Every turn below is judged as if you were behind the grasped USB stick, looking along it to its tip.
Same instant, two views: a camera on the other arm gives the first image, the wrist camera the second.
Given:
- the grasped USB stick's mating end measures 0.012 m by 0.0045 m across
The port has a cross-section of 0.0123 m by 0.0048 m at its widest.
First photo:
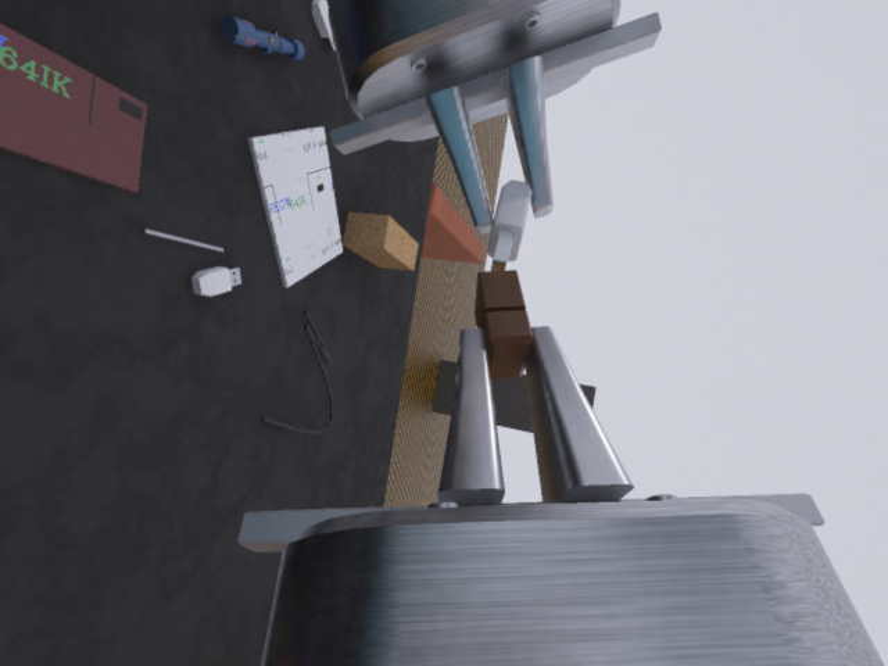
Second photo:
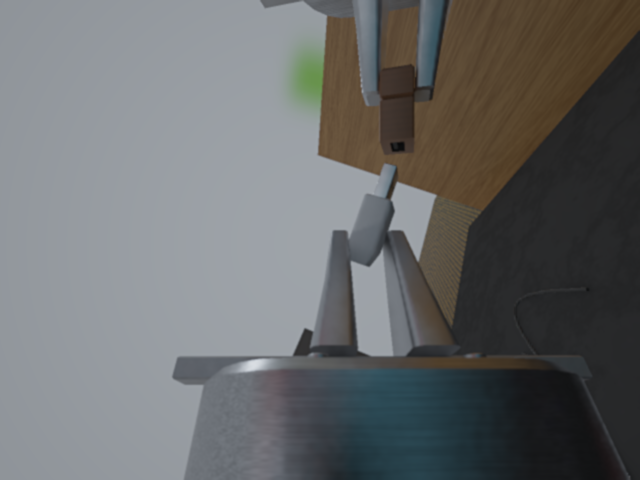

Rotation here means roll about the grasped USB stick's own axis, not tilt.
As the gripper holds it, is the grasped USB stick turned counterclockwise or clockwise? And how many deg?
counterclockwise, 18°

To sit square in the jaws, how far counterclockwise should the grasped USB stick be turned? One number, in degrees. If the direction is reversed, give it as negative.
-18
